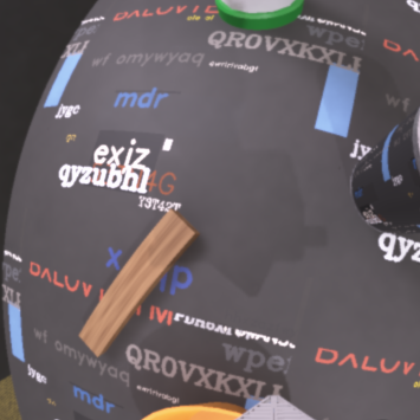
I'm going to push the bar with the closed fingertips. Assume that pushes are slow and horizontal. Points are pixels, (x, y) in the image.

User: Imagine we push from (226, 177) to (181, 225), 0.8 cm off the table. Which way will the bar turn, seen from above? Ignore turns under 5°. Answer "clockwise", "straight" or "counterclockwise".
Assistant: straight
